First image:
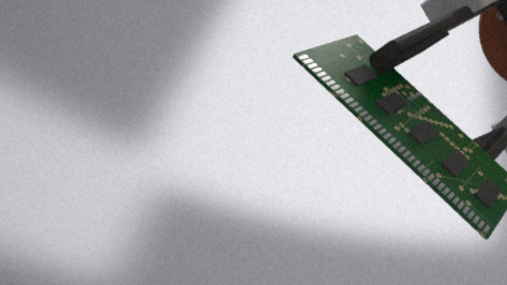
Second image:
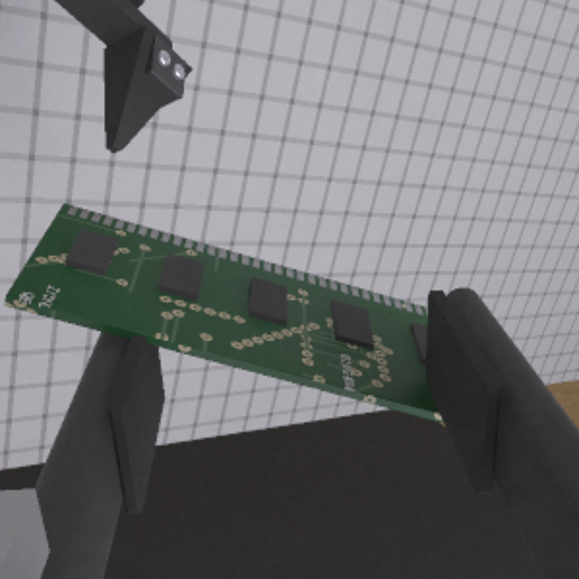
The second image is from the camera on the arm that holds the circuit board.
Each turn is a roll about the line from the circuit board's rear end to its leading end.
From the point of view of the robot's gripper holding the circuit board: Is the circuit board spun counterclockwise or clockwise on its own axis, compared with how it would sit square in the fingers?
Clockwise

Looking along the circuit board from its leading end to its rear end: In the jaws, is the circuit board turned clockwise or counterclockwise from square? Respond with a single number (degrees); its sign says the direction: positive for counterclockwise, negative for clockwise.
20.7

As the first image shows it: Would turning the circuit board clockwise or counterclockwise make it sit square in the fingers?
Clockwise
